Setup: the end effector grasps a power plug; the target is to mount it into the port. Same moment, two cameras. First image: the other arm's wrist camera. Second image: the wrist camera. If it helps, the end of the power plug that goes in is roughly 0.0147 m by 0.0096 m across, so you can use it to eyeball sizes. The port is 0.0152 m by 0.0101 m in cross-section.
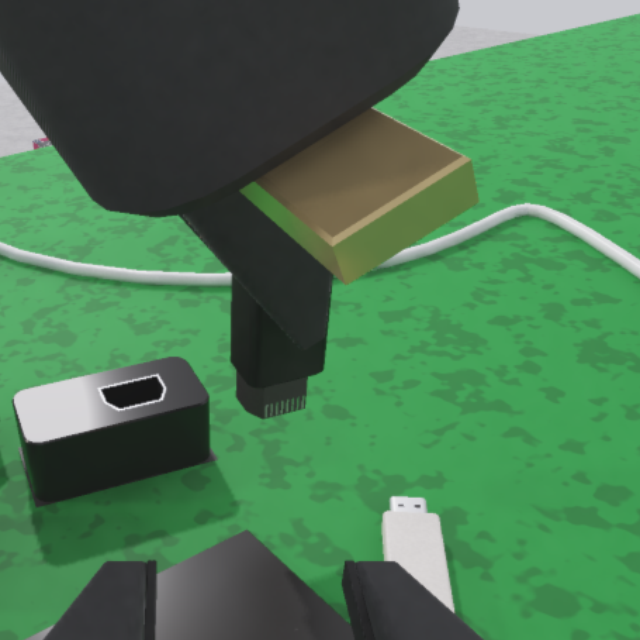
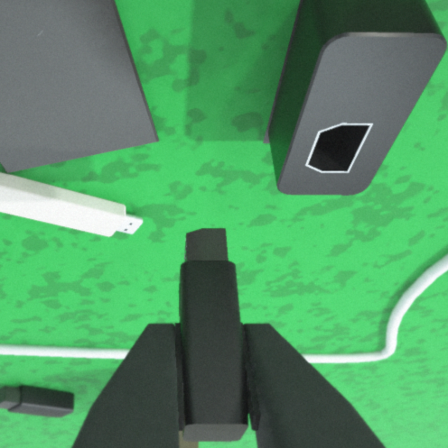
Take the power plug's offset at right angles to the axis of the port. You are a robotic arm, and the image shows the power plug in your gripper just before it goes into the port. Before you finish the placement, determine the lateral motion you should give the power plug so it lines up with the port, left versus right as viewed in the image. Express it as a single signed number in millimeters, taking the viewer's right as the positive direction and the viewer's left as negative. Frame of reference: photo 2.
+34.0 mm

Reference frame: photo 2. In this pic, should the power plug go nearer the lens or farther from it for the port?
Nearer
